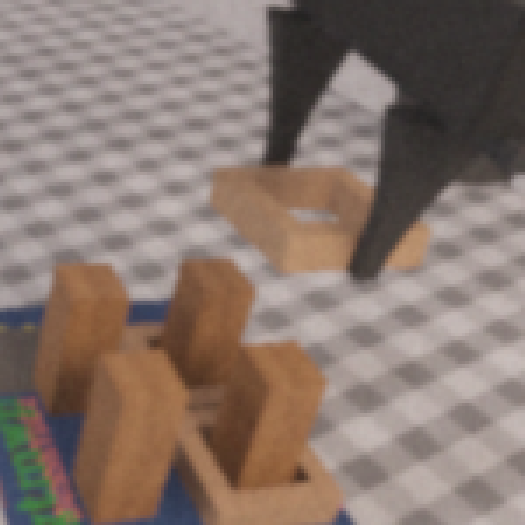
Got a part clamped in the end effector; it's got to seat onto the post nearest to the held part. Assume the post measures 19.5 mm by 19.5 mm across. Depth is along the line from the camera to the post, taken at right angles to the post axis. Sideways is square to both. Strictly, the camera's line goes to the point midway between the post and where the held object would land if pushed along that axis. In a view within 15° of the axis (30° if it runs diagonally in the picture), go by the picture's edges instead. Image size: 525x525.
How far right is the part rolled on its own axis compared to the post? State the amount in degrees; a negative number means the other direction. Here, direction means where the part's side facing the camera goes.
0

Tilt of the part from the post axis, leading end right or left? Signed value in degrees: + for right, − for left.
+4

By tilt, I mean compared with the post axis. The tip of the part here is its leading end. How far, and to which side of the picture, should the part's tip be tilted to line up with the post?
4° to the left

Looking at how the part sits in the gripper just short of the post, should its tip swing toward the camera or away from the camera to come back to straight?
Its tip should swing 4° away from the camera.

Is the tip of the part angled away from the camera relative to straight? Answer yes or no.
no

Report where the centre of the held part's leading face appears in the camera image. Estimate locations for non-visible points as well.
(310, 232)

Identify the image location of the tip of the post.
(284, 362)

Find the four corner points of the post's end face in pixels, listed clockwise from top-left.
(240, 343), (296, 339), (329, 381), (271, 387)

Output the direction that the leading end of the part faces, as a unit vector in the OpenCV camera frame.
[-0.13, 0.91, 0.39]

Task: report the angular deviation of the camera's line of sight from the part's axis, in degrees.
67

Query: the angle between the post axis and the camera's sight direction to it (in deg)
55

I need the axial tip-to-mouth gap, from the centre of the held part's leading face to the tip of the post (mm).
44.4

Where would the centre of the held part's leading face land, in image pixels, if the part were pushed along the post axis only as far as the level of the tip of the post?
(267, 360)
